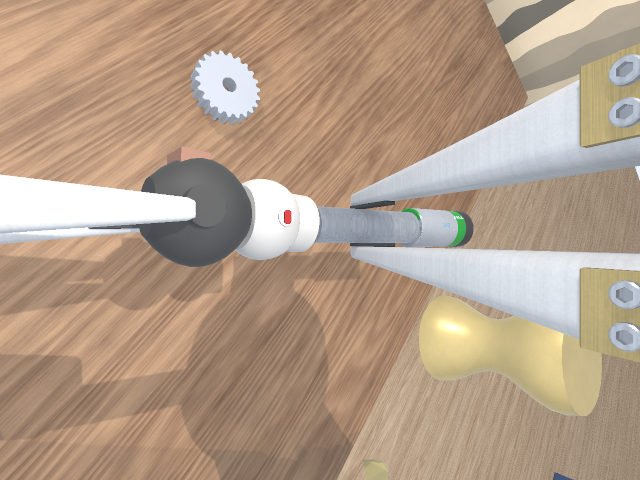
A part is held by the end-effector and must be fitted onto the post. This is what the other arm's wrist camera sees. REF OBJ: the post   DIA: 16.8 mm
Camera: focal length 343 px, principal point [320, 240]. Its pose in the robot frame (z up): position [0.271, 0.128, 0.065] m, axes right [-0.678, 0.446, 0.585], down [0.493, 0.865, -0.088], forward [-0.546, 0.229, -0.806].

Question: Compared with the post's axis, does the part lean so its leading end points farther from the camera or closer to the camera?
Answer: Farther
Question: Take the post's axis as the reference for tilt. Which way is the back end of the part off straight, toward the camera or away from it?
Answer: Toward the camera, by 9°.
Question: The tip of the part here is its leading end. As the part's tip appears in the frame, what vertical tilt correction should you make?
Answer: Tip tilted up
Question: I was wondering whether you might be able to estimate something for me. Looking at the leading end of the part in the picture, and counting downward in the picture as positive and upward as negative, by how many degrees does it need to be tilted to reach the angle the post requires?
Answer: -4°
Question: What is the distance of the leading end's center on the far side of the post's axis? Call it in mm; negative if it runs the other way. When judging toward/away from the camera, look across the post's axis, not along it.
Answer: -7
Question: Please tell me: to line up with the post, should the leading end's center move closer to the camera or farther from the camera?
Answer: Farther
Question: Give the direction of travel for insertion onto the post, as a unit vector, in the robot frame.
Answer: [-0.86, 0.50, 0.06]
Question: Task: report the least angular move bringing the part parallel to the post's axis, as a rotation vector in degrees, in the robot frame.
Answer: [5, 8, 2]
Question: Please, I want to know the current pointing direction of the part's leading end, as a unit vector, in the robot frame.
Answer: [-0.84, 0.53, -0.10]
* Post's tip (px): [311, 224]
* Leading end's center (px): [301, 224]
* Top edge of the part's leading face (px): [303, 196]
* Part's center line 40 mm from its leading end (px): [210, 214]
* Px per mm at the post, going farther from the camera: 1.1
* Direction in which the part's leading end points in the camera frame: [0.75, 0.06, 0.66]
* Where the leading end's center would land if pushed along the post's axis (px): [319, 224]
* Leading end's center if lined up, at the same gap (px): [294, 224]
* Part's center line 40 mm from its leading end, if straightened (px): [204, 221]
